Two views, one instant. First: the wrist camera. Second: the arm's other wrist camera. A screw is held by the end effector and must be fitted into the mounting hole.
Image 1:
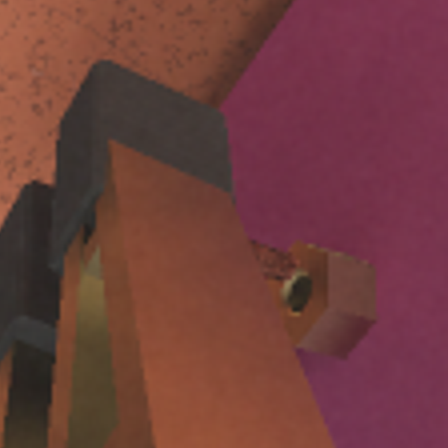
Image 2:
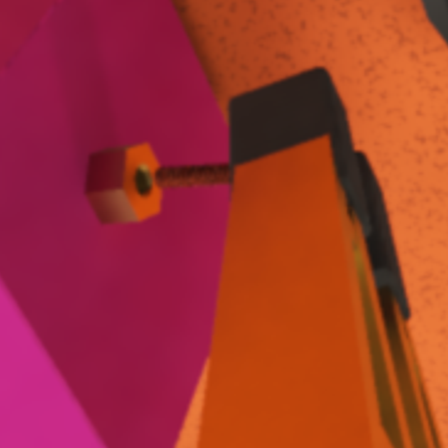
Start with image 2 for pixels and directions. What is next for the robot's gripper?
Swing the screw's rear end 2 degrees toward the top of the picture, pivoting on its tip. Shift the screw 2.3 mm to the near side. Then guide it straight in.
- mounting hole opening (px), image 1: [296, 292]
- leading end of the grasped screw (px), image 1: [288, 267]
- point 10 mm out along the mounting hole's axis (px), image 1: [213, 269]
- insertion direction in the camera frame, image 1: [0.84, 0.25, 0.48]
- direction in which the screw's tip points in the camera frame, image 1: [0.81, 0.28, 0.51]
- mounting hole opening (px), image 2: [143, 181]
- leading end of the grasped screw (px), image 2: [158, 177]
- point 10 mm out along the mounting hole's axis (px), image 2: [209, 174]
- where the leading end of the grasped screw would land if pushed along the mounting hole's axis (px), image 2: [152, 178]
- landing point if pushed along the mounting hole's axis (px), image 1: [296, 270]
